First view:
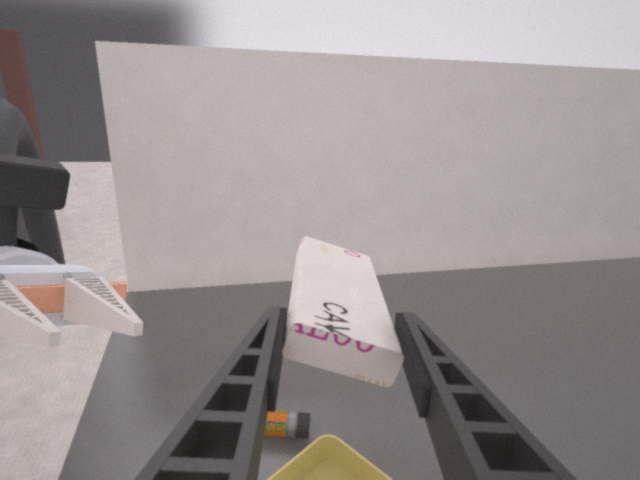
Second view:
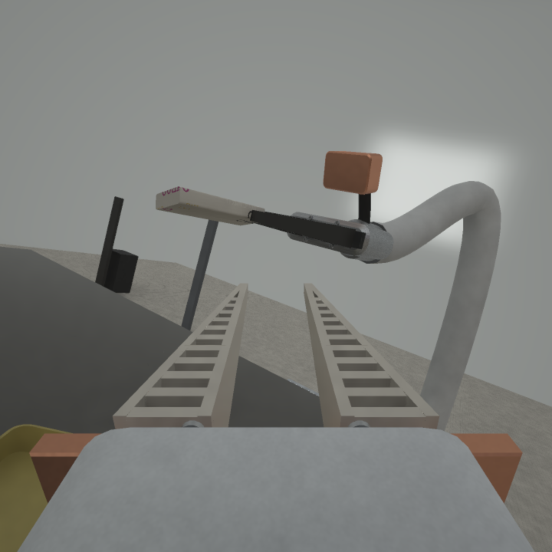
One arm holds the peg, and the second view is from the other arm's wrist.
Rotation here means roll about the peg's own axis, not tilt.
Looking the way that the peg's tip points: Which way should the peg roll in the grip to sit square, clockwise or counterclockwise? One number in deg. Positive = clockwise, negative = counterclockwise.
-16
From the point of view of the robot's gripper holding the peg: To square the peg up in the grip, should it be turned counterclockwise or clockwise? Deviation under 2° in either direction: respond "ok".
counterclockwise
